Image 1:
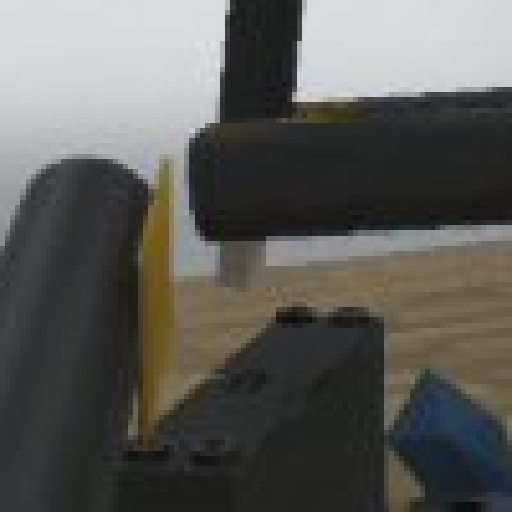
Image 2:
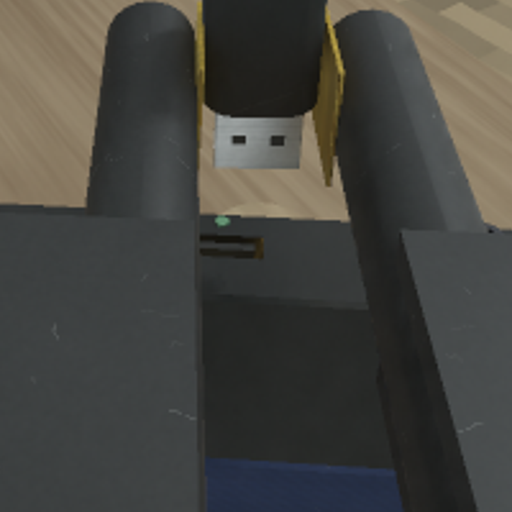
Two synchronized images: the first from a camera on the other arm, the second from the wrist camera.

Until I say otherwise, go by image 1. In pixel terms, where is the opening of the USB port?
(249, 381)
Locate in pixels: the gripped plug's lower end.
(240, 277)
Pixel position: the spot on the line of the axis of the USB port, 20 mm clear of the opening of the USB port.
(245, 249)
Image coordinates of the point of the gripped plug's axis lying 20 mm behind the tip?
(252, 147)
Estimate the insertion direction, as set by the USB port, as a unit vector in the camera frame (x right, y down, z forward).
[0.03, 0.98, 0.17]
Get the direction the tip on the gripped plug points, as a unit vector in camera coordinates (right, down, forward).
[-0.10, 0.97, 0.23]
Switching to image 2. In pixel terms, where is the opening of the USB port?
(221, 246)
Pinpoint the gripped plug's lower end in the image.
(255, 158)
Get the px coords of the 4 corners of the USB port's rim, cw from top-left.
(180, 232), (263, 237), (264, 259), (179, 254)
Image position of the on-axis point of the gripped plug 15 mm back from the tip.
(260, 78)
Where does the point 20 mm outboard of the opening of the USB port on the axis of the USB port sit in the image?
(228, 136)
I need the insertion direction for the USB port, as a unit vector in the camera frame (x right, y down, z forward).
[0.00, 0.85, 0.52]
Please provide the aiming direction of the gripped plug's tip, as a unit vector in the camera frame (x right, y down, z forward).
[0.03, 0.78, 0.63]
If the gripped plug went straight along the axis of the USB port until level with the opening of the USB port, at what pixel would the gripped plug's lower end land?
(249, 237)
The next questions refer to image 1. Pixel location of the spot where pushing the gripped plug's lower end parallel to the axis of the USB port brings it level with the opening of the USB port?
(243, 373)
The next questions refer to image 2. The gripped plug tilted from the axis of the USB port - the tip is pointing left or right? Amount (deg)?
1 degree right
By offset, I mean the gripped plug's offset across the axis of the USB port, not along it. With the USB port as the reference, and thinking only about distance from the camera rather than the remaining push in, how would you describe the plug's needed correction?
Closer to the camera
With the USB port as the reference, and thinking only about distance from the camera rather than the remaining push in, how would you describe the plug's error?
Further from the camera than the target
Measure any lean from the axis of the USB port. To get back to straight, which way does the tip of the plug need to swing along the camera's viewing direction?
Toward the camera
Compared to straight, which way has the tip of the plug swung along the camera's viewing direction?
Away from the camera
